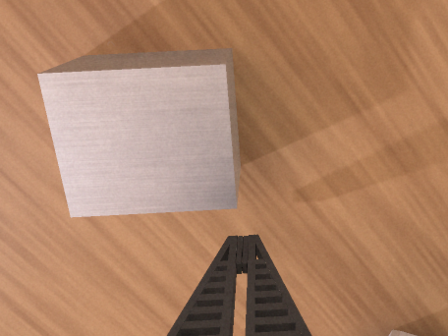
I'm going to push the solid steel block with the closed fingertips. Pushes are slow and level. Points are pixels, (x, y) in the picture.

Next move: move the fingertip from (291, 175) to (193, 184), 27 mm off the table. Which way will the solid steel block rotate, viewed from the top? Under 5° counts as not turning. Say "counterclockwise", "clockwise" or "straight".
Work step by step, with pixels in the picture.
In the picture, it goes mostly left.
The center of mass is at (156, 127). Projected to the push's height, it's at (147, 139).
The push's line passes below the center of mass.
Pushing left, below the center of mass, turns it clockwise.
Answer: clockwise
